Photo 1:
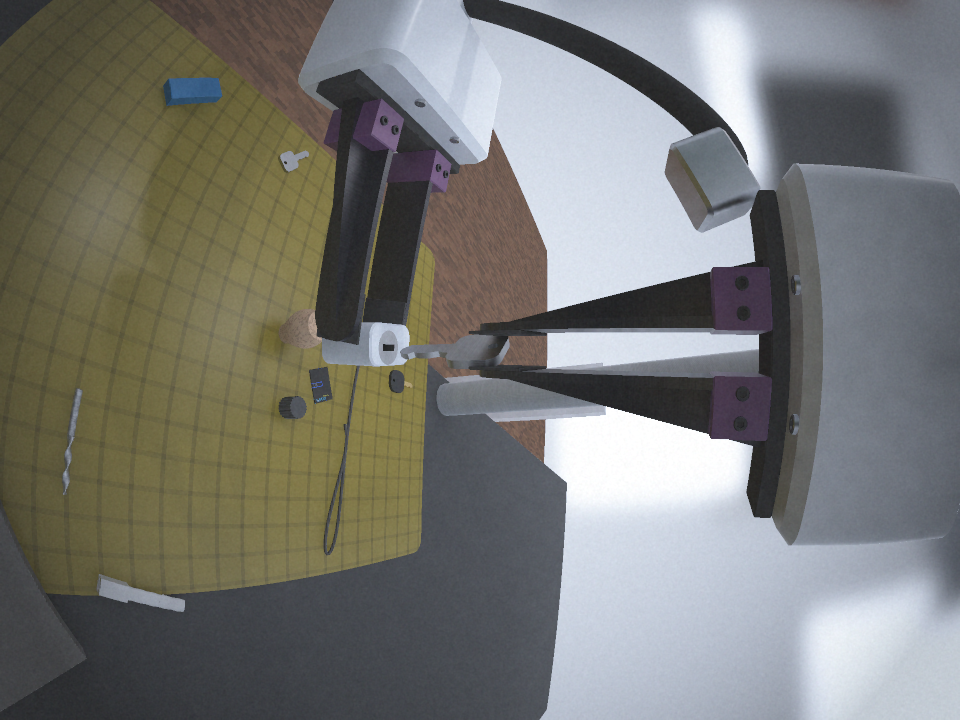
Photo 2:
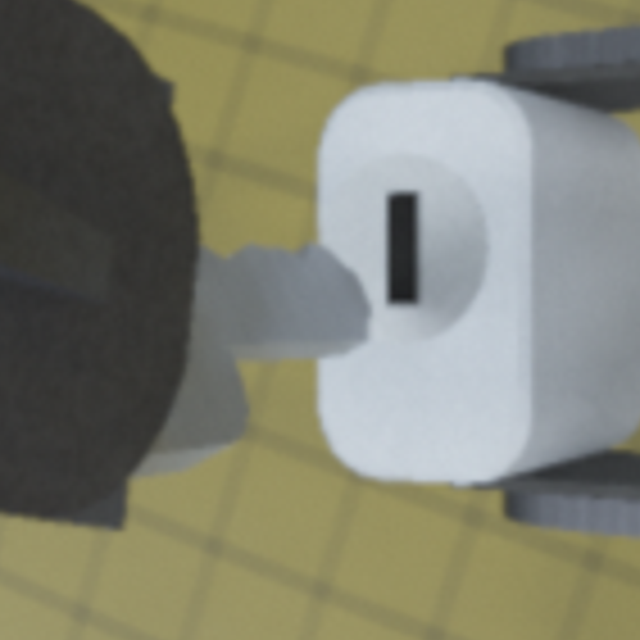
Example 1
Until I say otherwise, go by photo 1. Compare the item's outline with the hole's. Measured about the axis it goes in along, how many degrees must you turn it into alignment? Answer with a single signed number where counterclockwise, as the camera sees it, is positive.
-28 degrees

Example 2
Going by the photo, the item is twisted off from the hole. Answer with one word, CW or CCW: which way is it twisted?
CCW

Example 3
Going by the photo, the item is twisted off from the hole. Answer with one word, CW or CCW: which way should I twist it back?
CW

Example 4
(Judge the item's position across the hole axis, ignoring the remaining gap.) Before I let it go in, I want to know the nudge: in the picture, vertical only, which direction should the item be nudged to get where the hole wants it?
Up

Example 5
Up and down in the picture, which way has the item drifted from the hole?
Down

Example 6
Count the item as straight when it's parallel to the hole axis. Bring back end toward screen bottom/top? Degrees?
Toward screen bottom, 3°

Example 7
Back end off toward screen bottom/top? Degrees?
Toward screen top, 3°

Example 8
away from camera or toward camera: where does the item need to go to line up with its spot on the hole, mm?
toward camera, 3.6 mm

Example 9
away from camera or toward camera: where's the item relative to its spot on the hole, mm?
away from camera, 3.6 mm

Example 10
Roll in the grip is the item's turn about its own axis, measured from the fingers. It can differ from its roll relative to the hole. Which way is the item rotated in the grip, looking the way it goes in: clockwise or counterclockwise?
counterclockwise

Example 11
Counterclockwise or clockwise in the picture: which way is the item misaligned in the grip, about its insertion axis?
counterclockwise
